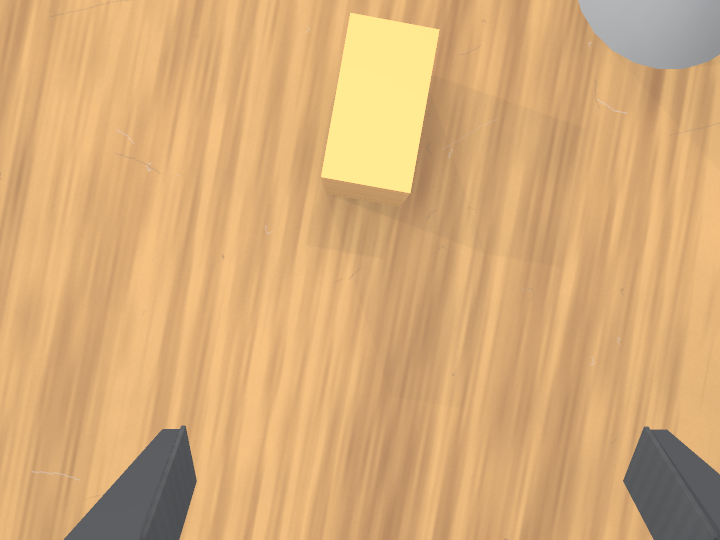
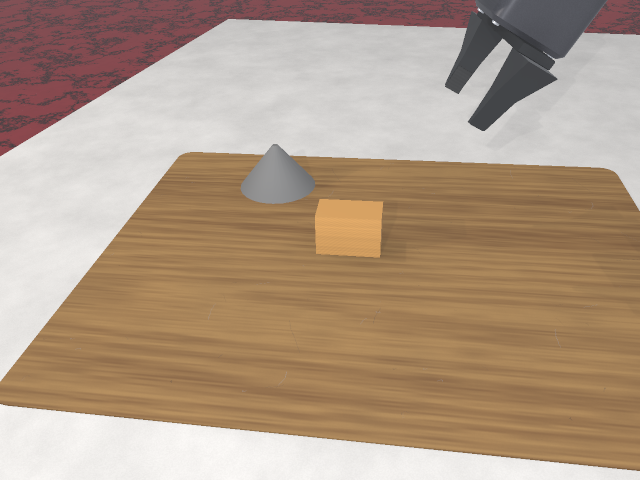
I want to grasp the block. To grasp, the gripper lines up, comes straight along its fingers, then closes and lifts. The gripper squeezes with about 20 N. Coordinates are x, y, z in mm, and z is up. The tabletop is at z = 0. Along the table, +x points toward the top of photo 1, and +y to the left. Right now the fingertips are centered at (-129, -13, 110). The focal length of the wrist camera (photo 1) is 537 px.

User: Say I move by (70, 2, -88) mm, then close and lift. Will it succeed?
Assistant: Yes
